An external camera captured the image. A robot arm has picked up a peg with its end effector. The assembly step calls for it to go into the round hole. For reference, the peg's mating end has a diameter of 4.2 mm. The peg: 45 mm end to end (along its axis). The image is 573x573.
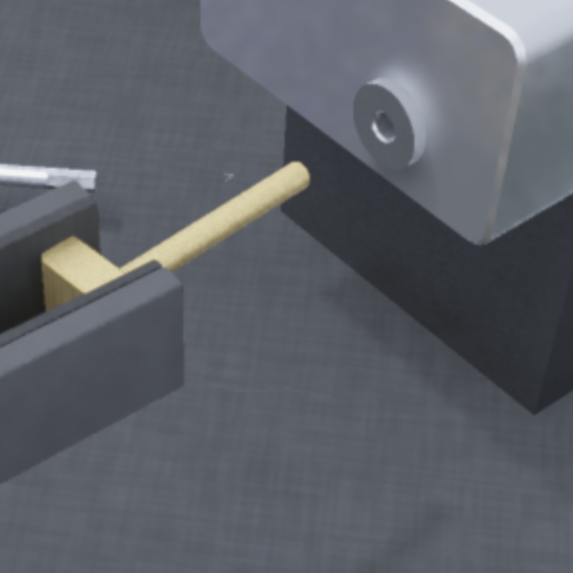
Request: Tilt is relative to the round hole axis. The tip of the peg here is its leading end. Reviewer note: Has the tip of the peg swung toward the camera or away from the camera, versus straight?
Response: The tip has swung 5° away from the camera.
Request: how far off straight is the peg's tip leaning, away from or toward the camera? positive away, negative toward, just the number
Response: +5°
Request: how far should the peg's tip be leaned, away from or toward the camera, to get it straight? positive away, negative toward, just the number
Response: -5°
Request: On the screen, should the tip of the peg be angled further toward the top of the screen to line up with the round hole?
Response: No
